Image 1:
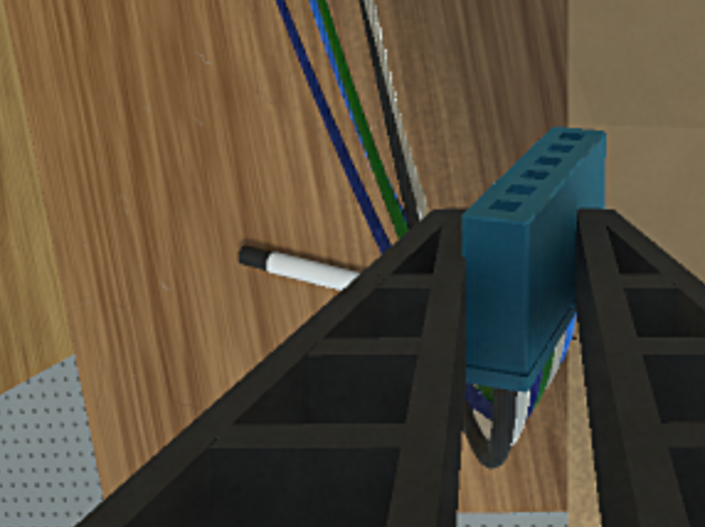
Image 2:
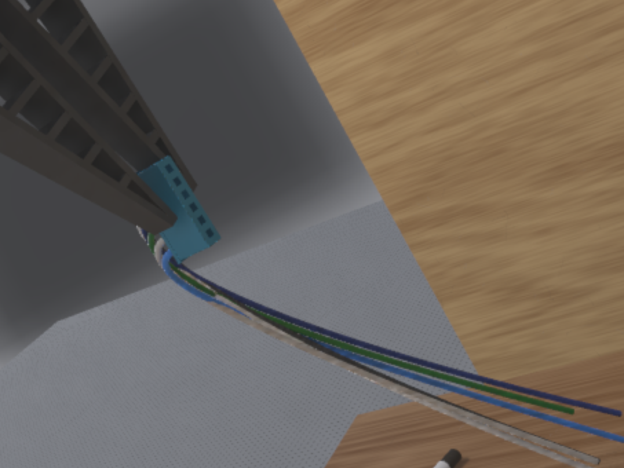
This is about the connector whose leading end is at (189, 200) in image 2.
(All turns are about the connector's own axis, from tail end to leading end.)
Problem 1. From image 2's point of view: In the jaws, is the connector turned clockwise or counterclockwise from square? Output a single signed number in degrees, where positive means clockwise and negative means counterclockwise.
+18

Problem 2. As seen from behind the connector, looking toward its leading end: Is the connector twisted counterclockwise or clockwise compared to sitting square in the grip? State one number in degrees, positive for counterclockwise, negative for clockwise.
+18

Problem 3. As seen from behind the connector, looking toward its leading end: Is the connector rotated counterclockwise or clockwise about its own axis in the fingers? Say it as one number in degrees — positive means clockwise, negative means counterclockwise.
-18
